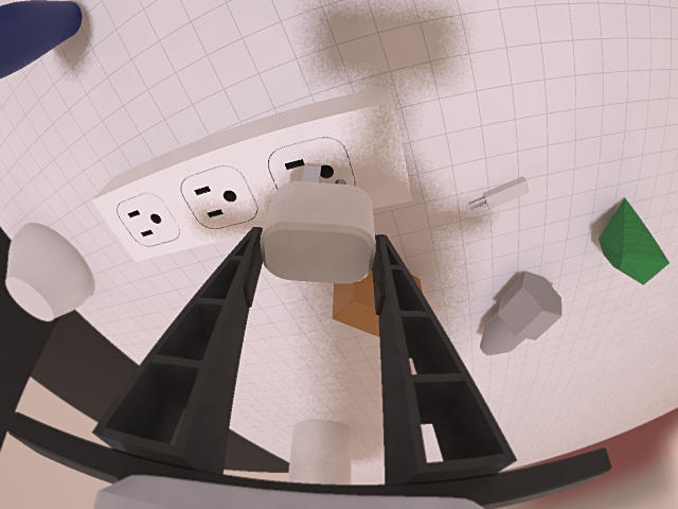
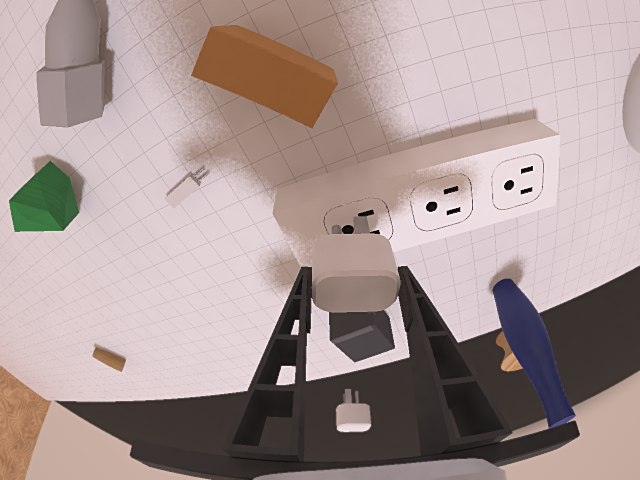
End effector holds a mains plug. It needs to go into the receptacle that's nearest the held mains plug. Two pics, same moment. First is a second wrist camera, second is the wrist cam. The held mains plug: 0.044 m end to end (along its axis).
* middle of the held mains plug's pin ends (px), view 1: (325, 182)
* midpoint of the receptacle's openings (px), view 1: (311, 175)
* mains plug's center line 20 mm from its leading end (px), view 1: (322, 211)
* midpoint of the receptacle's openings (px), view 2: (359, 226)
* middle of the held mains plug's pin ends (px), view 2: (348, 228)
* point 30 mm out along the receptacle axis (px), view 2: (366, 268)
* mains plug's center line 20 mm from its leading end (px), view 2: (351, 255)
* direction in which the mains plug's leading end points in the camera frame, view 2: [-0.01, -0.62, 0.78]
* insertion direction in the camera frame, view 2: [-0.01, -0.62, 0.78]
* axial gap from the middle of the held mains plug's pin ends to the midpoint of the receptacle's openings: 3 mm
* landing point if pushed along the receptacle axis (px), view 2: (348, 224)
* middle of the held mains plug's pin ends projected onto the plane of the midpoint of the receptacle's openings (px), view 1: (325, 178)
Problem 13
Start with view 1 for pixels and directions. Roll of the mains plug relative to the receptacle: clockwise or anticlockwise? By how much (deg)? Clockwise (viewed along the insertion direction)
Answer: 19° clockwise
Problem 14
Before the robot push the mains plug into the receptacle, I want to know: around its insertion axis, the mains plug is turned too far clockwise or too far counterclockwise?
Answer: Too far clockwise
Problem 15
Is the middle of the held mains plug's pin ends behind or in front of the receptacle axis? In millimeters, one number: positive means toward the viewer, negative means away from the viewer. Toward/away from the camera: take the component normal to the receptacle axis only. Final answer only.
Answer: -1
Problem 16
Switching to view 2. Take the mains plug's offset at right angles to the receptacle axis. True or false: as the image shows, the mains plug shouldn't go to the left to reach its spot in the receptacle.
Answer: True
